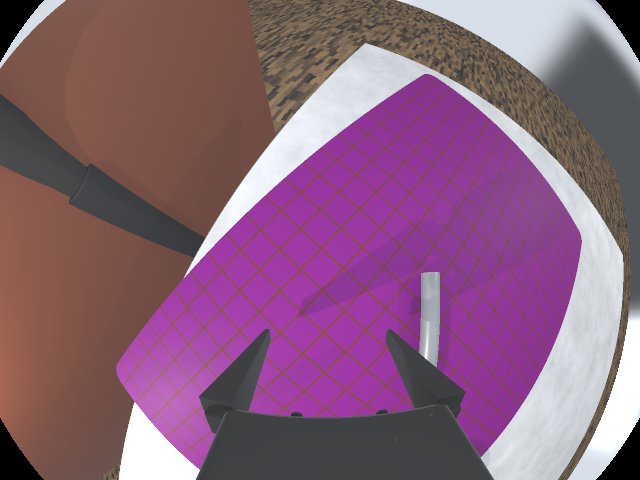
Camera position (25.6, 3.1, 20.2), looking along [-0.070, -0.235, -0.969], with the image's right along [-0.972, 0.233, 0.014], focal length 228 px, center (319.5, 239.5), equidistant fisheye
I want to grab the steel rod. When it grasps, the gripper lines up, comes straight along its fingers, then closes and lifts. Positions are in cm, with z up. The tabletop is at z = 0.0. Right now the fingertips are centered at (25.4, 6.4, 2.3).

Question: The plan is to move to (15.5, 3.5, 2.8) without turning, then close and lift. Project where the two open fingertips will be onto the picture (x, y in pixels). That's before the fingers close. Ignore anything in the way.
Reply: (384, 268) and (475, 266)

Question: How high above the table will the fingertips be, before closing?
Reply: 2.8 cm

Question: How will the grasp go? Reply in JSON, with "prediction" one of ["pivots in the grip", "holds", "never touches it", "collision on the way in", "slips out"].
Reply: {"prediction": "never touches it"}
